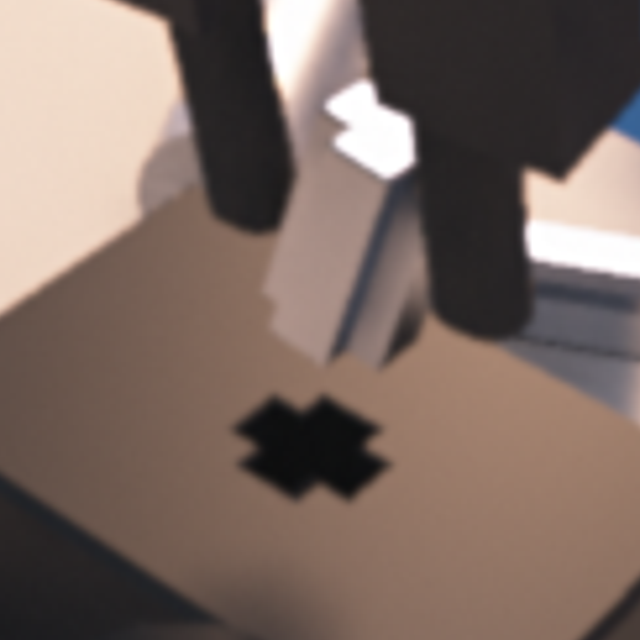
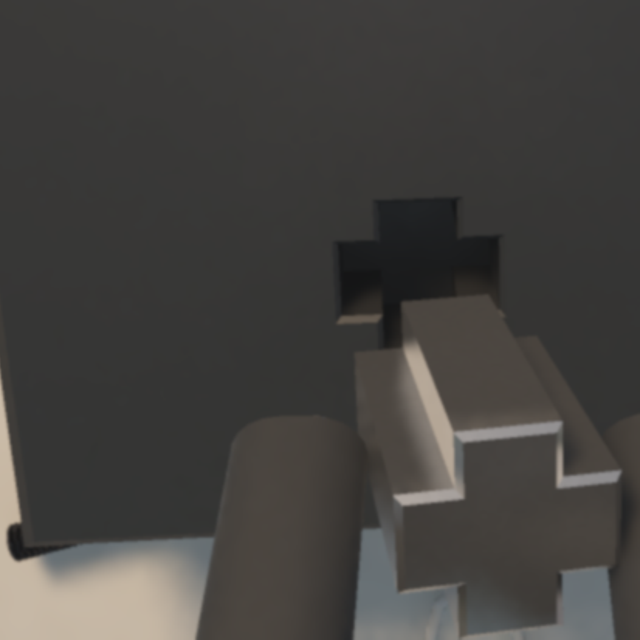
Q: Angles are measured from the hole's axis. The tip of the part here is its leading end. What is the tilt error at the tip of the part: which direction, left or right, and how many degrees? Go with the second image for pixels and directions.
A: Left, 7°

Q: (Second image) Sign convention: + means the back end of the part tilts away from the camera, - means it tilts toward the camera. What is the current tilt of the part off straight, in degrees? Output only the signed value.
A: -2

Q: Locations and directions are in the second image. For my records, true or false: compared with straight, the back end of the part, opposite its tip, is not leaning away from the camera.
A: True

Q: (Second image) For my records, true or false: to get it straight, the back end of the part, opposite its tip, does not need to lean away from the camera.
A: False

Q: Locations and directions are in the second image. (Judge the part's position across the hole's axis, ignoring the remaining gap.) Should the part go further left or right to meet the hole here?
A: left

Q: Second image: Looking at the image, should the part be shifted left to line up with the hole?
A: Yes

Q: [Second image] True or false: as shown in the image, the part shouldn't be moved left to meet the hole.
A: False

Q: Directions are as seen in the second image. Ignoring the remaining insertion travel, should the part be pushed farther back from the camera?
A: No.

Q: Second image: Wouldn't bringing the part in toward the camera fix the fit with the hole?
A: Yes
